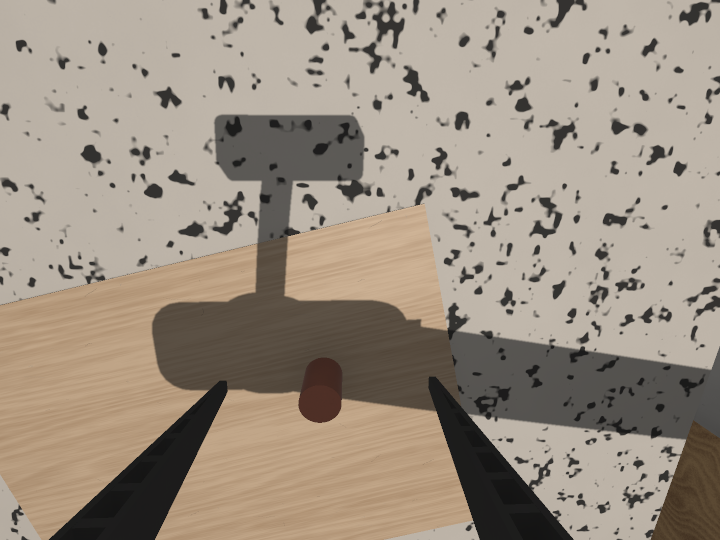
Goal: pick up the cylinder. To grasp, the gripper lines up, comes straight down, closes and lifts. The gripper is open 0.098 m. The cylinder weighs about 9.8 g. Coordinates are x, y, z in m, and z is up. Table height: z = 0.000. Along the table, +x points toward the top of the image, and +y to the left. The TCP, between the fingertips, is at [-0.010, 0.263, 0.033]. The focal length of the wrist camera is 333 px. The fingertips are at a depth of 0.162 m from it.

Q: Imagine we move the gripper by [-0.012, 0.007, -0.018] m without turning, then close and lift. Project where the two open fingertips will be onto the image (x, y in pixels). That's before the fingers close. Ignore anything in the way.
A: [227, 385] and [406, 381]

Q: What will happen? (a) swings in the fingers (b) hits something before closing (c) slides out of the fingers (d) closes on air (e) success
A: e
